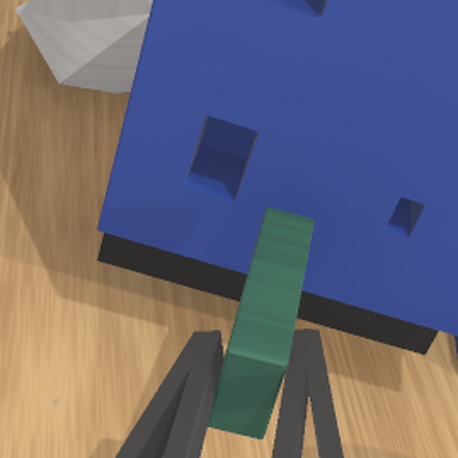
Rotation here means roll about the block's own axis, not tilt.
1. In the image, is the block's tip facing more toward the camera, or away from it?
Away

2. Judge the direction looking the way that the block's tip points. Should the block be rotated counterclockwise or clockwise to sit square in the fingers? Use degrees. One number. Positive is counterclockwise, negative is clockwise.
+18

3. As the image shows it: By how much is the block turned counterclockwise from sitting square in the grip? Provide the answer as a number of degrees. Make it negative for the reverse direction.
-18
